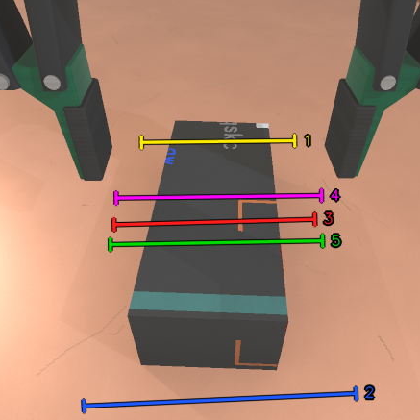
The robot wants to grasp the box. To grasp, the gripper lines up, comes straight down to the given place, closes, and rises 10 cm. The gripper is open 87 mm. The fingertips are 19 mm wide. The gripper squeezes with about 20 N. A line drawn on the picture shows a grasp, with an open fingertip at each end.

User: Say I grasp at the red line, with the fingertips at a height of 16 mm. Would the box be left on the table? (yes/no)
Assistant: no
